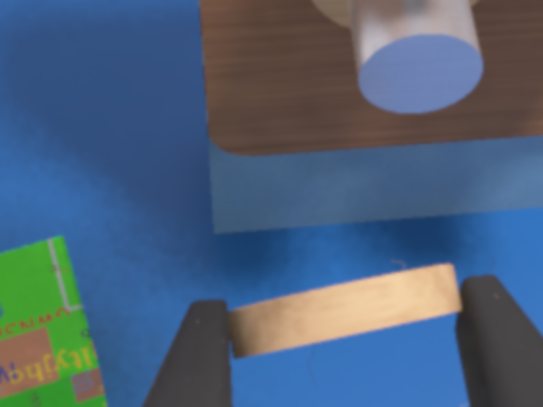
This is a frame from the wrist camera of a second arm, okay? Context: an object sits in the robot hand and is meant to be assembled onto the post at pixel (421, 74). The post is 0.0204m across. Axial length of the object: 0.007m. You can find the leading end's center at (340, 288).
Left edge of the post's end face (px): (359, 84)
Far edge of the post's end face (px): (424, 112)
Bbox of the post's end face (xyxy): [359, 33, 482, 113]
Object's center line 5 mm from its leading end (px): (346, 322)
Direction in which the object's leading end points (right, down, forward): [-0.21, -0.95, 0.23]
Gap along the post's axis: 0.0345 m
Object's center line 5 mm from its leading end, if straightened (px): (343, 318)
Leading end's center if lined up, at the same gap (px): (454, 258)
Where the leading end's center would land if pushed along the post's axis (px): (318, 102)
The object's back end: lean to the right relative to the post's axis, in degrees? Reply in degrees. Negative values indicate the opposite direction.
+3
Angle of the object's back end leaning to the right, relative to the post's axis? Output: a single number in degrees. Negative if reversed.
+3
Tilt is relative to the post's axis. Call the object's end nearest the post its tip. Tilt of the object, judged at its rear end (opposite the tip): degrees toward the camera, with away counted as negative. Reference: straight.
-28°
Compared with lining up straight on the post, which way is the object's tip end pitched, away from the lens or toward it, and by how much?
Toward the lens, 28°
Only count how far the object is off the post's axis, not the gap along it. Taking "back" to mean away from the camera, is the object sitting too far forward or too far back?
too far back
